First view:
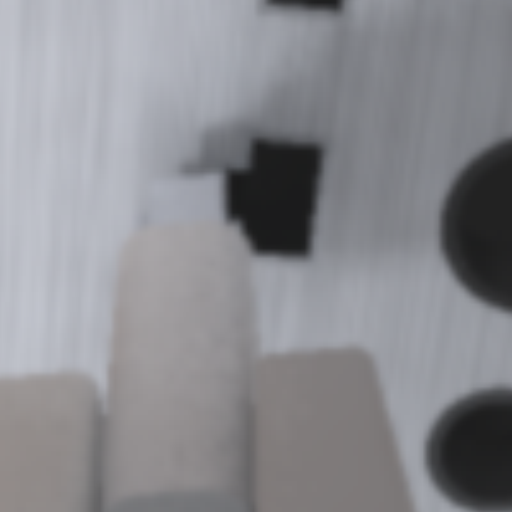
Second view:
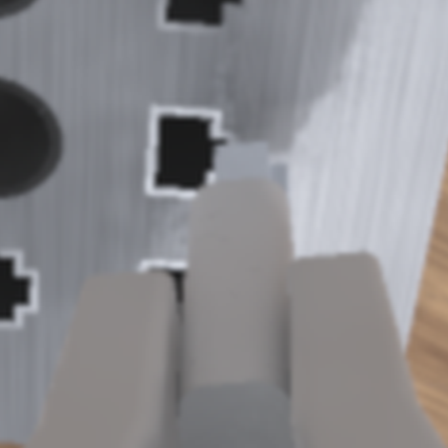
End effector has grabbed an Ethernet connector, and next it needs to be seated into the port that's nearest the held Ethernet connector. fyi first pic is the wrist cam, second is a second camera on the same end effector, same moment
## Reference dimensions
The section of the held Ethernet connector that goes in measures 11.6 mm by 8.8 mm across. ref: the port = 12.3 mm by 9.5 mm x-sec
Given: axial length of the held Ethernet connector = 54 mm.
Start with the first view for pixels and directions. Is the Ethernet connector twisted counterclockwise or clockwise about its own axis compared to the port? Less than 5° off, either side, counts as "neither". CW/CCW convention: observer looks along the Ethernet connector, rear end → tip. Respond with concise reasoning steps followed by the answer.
Across its tip, its midline runs from [148, 233] to [239, 225]
Matched to the port, that would run from [147, 225] to [239, 233]
So it's rolled about 12° counterclockwise
=> counterclockwise
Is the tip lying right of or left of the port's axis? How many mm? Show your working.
Tip at [193, 229], port at [281, 199]
Gap along the axis ≈ 7.2 mm
Pushed straight in, it lands at [195, 201]
Its miss has a component of 85.0 px left
Scale that way ≈ 10.1 px/mm
Offset = 85.0 / 10.1 = 8.4 mm
=> 8.4 mm left
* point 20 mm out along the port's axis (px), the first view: [283, 281]
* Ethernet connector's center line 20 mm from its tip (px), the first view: [190, 339]
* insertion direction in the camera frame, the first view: [0.03, -0.42, 0.91]
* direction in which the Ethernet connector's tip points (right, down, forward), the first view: [0.01, -0.51, 0.86]
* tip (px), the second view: [246, 182]
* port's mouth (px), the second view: [182, 153]
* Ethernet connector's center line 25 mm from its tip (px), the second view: [244, 289]
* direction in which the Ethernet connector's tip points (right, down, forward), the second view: [0.01, -0.51, 0.86]
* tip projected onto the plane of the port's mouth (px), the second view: [246, 150]
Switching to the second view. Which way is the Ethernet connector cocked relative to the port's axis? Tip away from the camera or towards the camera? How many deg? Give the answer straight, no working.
6° away
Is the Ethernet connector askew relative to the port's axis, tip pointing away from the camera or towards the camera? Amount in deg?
6° away
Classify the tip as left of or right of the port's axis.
right
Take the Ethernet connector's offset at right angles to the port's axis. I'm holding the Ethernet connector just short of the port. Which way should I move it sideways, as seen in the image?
Left.
